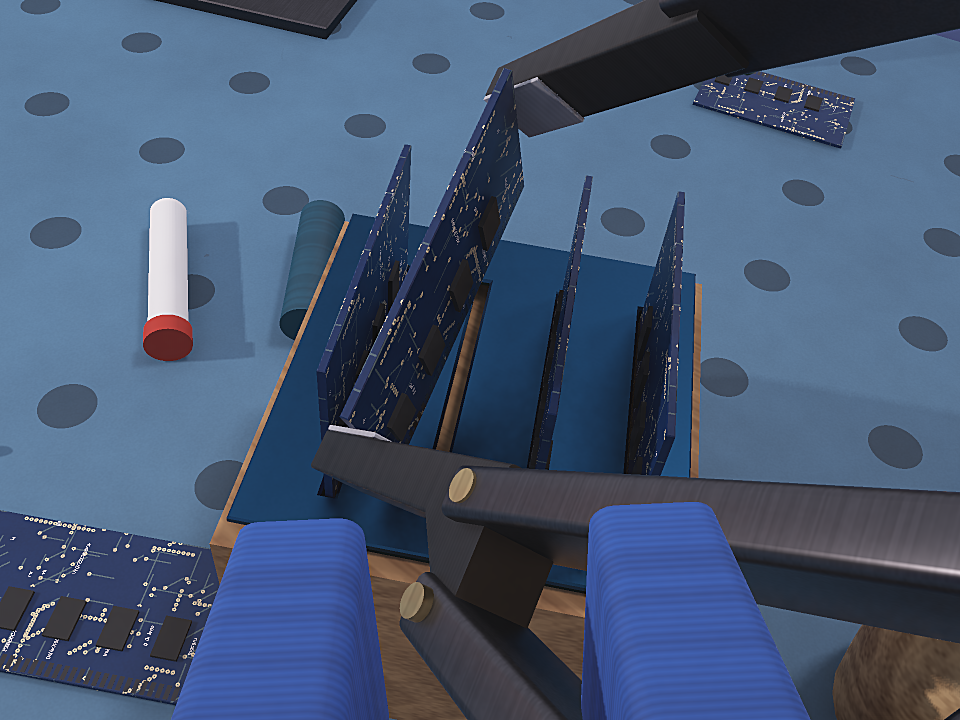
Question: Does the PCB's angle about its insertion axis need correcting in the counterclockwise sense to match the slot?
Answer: Yes.

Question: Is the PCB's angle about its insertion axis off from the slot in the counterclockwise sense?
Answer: No.

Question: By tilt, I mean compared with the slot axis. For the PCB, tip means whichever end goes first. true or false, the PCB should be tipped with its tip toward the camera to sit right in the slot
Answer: true

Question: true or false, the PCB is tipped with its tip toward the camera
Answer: false

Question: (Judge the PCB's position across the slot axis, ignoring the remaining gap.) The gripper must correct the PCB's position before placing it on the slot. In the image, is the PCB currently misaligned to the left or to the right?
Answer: To the left

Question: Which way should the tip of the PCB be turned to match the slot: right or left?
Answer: Left

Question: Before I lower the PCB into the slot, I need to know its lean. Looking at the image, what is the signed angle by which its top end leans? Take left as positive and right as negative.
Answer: 8.3°

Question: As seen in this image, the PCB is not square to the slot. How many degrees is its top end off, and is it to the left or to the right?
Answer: 8.3 degrees, to the left

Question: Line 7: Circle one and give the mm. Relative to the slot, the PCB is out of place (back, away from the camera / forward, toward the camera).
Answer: Back, away from the camera, 1.0 mm

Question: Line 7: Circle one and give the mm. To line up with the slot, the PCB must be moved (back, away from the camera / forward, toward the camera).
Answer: Forward, toward the camera, 1.0 mm

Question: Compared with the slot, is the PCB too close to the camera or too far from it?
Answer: Too far
